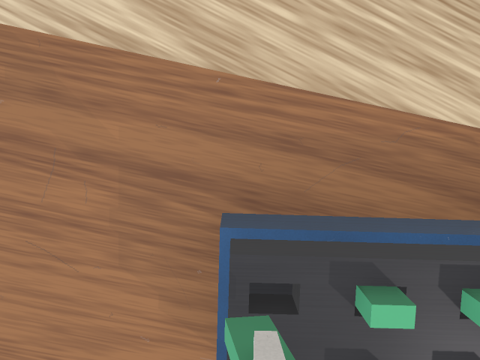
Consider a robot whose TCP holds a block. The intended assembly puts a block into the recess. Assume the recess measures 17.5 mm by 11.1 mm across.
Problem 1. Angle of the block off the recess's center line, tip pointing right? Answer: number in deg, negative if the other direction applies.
-9
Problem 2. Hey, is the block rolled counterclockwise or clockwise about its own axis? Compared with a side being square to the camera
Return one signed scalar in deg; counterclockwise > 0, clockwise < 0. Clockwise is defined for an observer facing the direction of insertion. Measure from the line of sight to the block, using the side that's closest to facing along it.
-23
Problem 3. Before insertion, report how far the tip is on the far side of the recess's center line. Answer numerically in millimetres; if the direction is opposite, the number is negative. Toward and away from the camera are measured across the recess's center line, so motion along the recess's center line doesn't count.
3.7
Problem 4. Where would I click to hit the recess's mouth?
x=274, y=298
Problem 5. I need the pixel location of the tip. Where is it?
x=246, y=328
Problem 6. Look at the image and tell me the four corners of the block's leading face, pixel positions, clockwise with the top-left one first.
x=224, y=317, x=268, y=315, x=268, y=338, x=224, y=341
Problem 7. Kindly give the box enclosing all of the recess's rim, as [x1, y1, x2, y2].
[248, 282, 300, 314]
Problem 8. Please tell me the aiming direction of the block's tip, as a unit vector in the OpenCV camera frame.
[-0.17, -0.09, 0.98]
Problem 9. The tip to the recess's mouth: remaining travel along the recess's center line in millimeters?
11.9 mm
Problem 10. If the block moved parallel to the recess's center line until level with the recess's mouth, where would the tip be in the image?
x=245, y=312
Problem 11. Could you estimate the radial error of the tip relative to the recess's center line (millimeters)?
11.1
